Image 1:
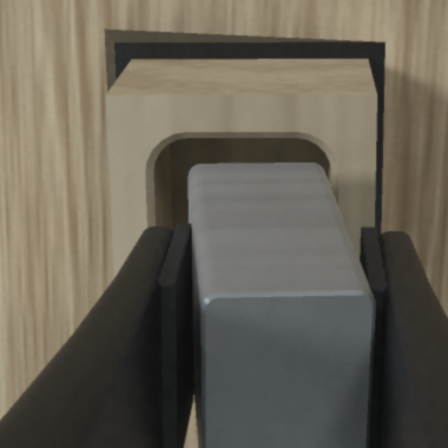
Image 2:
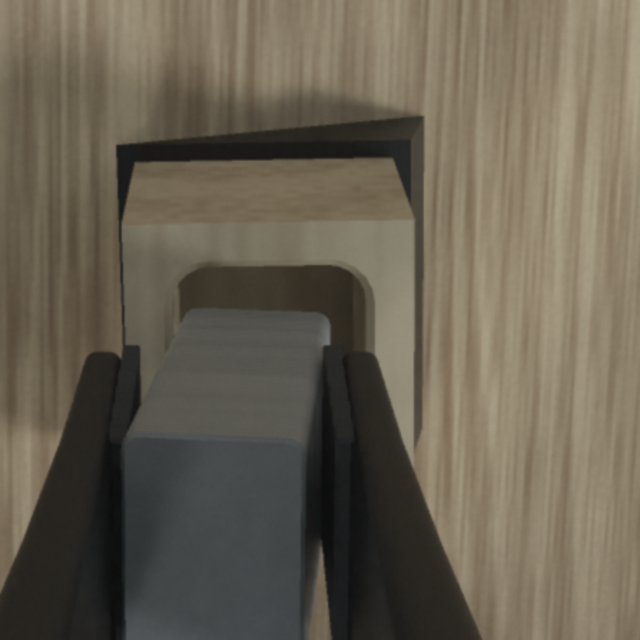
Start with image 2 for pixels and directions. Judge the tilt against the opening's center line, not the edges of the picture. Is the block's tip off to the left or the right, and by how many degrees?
The right, 6°
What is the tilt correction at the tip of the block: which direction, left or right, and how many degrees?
Left, 6°
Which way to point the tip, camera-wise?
Toward the camera.
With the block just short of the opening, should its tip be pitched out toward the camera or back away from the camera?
Out toward the camera
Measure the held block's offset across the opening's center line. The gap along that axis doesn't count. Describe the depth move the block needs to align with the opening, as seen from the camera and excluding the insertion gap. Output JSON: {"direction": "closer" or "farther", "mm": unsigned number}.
{"direction": "closer", "mm": 0.8}
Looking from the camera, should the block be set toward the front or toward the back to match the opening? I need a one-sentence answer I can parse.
It should be set toward the front.
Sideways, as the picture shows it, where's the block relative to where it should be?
Too far left
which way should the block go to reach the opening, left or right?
right
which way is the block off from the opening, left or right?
left
